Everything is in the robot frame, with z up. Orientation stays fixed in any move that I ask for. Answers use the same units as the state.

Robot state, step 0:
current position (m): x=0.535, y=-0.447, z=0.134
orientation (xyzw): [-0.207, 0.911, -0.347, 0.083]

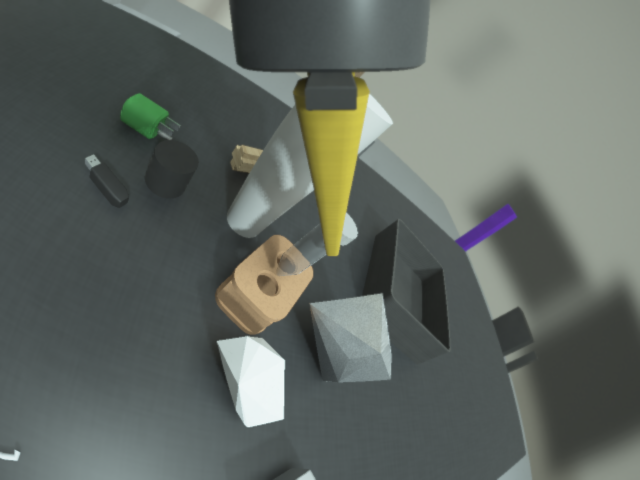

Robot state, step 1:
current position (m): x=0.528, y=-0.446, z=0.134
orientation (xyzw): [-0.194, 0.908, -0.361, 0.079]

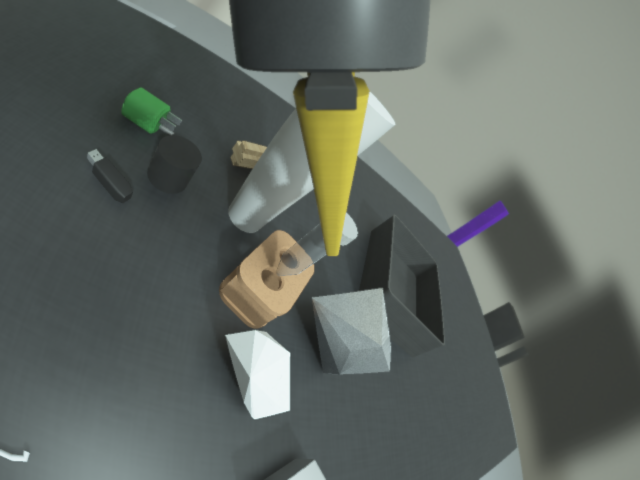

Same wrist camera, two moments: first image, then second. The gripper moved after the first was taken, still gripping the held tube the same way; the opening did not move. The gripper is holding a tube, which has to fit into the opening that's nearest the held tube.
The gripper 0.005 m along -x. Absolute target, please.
x=0.523, y=-0.446, z=0.134

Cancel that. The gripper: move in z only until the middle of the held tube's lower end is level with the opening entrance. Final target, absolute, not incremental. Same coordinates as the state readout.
x=0.528, y=-0.446, z=0.127

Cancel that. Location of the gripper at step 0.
x=0.535, y=-0.447, z=0.134
